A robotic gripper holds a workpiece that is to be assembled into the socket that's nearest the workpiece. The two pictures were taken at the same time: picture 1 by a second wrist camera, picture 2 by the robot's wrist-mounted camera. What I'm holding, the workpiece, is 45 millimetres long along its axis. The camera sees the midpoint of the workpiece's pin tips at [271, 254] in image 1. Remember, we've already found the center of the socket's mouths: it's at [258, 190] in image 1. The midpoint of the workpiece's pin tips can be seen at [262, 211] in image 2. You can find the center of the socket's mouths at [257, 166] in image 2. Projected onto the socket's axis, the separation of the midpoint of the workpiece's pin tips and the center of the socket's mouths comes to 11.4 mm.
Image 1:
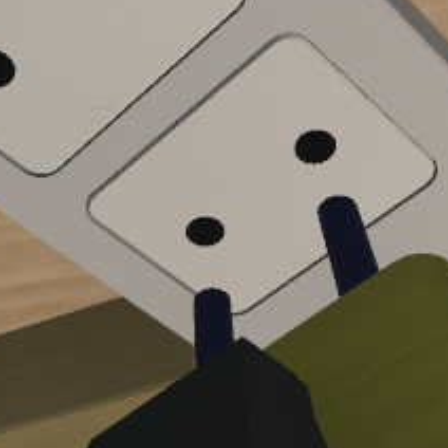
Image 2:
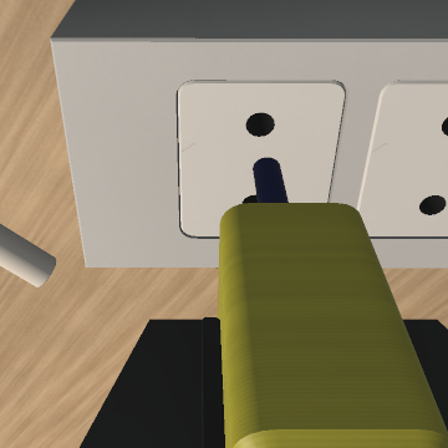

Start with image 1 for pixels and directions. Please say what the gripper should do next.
It's lined up and straight, so push it straight in.
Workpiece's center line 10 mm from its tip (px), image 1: [283, 324]
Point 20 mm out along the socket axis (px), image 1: [278, 313]
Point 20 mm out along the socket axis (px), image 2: [270, 250]
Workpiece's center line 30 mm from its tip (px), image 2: [292, 399]
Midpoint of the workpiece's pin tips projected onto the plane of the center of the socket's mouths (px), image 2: [255, 167]
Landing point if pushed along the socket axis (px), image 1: [261, 191]
